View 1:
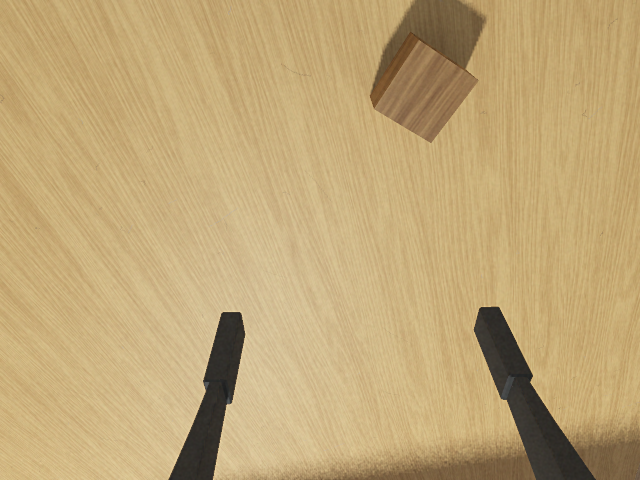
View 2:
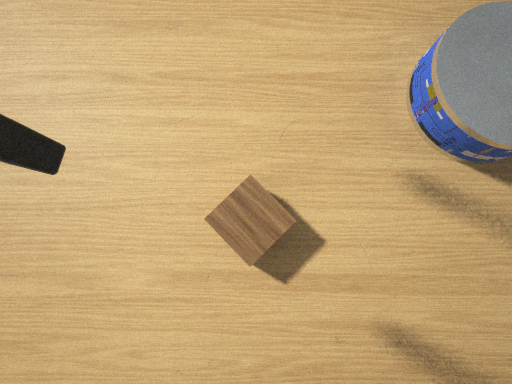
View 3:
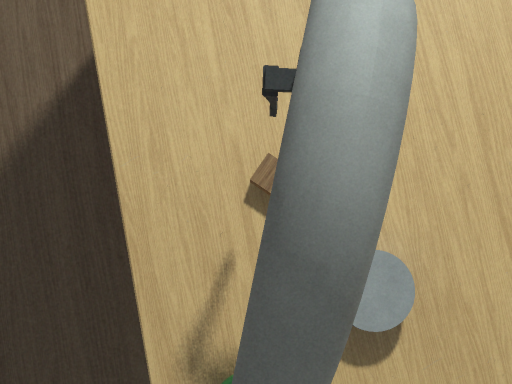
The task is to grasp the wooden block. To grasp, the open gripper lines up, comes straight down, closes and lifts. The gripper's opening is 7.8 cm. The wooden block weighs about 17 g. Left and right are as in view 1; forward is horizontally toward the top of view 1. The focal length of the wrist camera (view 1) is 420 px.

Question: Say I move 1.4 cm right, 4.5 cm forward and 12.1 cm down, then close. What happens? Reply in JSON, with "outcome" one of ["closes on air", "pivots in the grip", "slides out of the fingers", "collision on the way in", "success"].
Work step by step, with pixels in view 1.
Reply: Open fingertips: [296, 86] and [449, 82]
Their height above the table: 0.6 cm
Way in: a finger hits the wooden block at [472, 78].
Answer: {"outcome": "collision on the way in"}

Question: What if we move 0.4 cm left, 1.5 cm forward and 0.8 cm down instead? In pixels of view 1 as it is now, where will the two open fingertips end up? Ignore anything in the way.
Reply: [231, 272] and [466, 267]

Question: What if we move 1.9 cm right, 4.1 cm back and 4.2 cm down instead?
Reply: [305, 318] and [469, 314]

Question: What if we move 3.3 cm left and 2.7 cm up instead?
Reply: [114, 393] and [388, 388]

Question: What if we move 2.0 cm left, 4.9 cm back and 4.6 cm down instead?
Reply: [228, 323] and [386, 320]
